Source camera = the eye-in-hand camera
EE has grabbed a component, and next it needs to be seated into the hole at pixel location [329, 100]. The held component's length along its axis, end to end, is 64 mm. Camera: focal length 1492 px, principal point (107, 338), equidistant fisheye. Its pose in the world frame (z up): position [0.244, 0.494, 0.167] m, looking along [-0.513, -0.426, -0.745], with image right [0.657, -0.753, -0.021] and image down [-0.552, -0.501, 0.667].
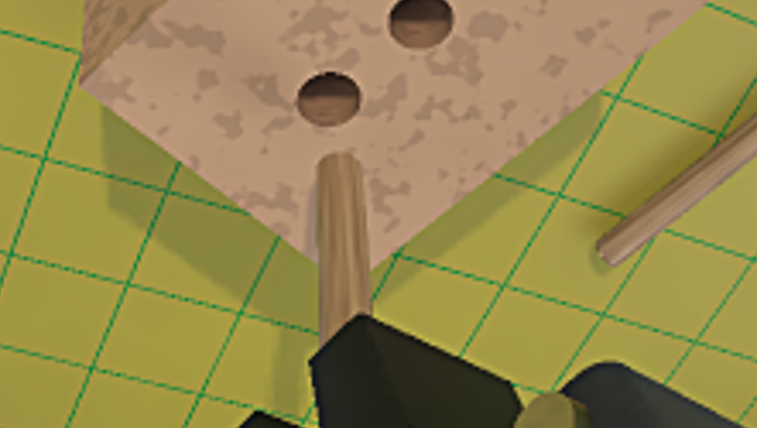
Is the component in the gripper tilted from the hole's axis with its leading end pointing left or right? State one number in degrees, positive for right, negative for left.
+3

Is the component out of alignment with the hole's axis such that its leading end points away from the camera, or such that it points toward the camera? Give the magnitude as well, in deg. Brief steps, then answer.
Leading end at (339, 170)
20 mm back along its center line: (345, 292)
If it were straight, that would be at (363, 311)
The difference has a component of 20.6 px toward the camera
At about 9.21 px/mm, that's 20.6 / 9.21 = 2.2 mm
Its tail end leans asin(2.2 / 20) = 6° that way, so its leading end points away from the camera
So: away, 6°

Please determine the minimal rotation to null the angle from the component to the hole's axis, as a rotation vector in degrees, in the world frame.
[7, -1, 0]

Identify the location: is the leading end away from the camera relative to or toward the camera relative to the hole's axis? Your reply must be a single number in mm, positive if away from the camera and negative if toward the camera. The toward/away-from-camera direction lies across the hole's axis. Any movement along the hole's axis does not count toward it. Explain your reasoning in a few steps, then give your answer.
Leading end at (339, 170), hole at (329, 100)
Gap along the axis ≈ 5.5 mm
Pushed straight in, it lands at (333, 137)
Its miss has a component of 37.5 px away from the camera
Scale that way ≈ 8.73 px/mm
Offset = 37.5 / 8.73 = 4.3 mm
So: +4.3

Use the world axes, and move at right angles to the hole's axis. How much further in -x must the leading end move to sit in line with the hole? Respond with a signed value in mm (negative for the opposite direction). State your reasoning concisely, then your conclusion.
Move right ≈ 0.2 mm, along [0.82, -0.58, 0.00]
Move away from the camera ≈ -4.3 mm, along [-0.58, -0.82, 0.00]
x: 0.2 × 0.82 + -4.3 × -0.58 = 2.7 mm
So: -2.7

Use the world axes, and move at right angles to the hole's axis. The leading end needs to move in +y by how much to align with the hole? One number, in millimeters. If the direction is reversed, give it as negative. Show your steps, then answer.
Move right ≈ 0.2 mm, along [0.82, -0.58, 0.00]
Move away from the camera ≈ -4.3 mm, along [-0.58, -0.82, 0.00]
y: 0.2 × -0.58 + -4.3 × -0.82 = 3.4 mm
So: +3.4

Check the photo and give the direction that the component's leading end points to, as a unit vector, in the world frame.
[-0.02, -0.13, -0.99]

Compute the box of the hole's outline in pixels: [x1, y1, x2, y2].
[297, 72, 361, 126]

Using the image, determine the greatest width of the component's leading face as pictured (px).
47 px

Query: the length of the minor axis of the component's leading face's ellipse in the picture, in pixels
40 px

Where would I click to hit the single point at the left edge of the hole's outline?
(297, 105)

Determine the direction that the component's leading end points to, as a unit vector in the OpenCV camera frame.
[0.11, -0.59, 0.80]

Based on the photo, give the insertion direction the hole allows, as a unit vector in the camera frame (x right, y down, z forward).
[0.02, -0.67, 0.75]

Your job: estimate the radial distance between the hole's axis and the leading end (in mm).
4.3 mm
